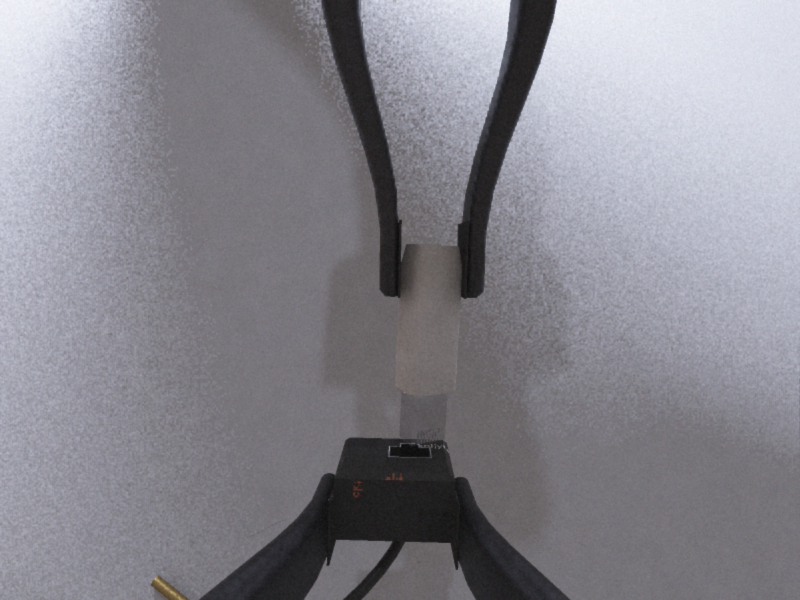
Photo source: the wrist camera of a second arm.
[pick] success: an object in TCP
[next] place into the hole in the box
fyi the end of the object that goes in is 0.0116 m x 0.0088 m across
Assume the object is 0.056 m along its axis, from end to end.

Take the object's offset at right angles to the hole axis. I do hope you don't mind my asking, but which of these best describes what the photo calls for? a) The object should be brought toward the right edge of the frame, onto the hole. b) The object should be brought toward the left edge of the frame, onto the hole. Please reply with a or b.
b
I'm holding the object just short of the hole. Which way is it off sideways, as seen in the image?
Right.
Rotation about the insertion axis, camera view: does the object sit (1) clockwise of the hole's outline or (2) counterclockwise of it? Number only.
2
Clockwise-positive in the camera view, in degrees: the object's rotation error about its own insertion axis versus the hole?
-30°
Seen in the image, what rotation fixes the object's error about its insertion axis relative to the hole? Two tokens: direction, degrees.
clockwise 30
